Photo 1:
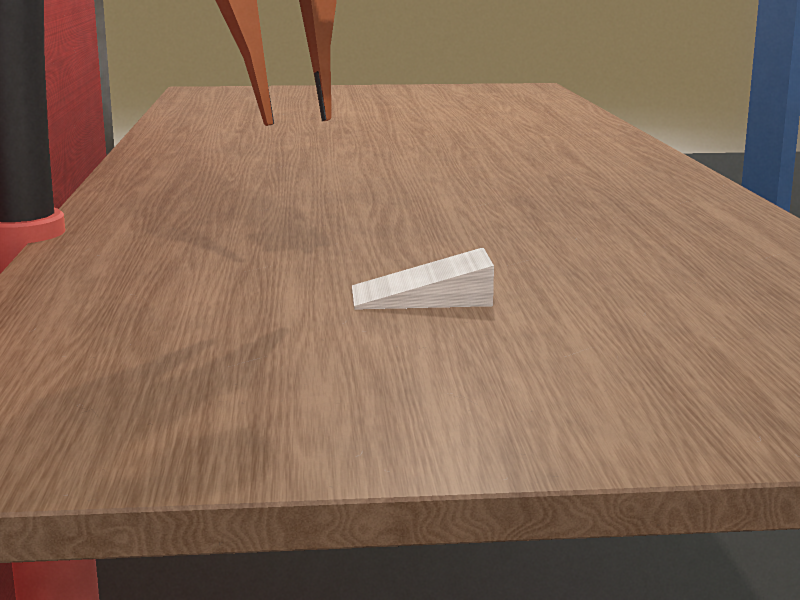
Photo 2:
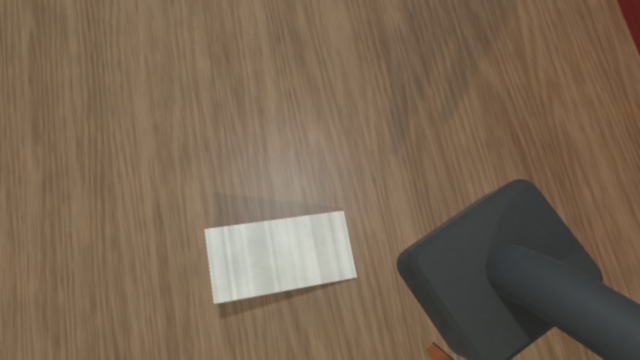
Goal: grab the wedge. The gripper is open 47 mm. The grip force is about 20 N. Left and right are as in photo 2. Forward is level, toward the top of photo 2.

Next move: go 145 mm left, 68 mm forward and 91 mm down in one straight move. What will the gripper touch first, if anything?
Nothing
